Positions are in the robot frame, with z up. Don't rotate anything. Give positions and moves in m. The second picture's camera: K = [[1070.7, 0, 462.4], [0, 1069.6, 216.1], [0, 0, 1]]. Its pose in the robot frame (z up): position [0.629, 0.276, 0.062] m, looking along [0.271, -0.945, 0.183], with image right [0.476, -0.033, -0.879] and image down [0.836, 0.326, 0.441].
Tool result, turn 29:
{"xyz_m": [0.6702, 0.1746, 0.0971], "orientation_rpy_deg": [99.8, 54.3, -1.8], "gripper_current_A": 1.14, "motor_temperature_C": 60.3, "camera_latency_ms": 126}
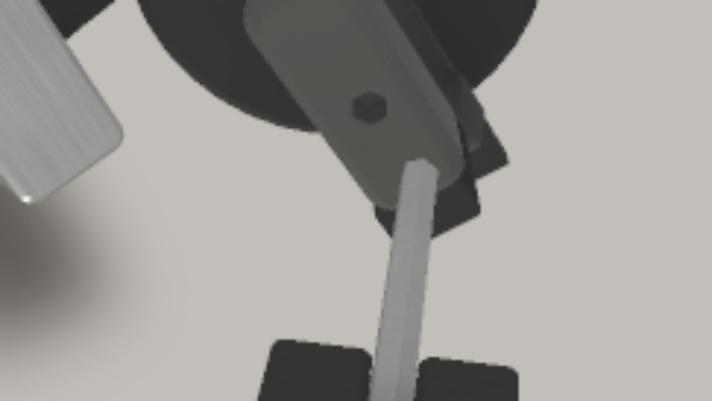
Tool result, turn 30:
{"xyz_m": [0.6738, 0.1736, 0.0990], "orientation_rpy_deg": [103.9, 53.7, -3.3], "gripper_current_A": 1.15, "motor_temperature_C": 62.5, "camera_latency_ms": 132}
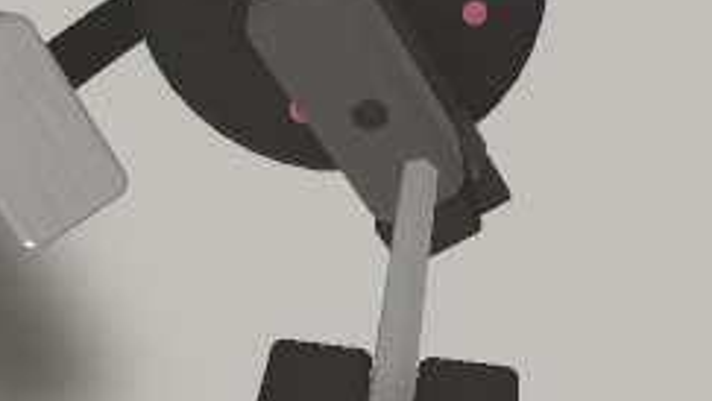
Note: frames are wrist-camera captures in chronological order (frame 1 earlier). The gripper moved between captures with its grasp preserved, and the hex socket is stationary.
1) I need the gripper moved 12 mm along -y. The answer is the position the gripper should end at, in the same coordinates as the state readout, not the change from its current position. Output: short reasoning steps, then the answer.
Now at [0.6738, 0.1736, 0.0990]
Move by [0.0000, -0.0120, 0.0000]
x: 0.6738 + 0.0000 = 0.6738
y: 0.1736 - 0.0120 = 0.1616
z: 0.0990 + 0.0000 = 0.0990
Final answer: [0.6738, 0.1616, 0.0990]

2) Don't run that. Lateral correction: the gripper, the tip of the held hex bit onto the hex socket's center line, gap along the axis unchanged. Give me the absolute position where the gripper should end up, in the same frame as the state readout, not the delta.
[0.6681, 0.1751, 0.1032]
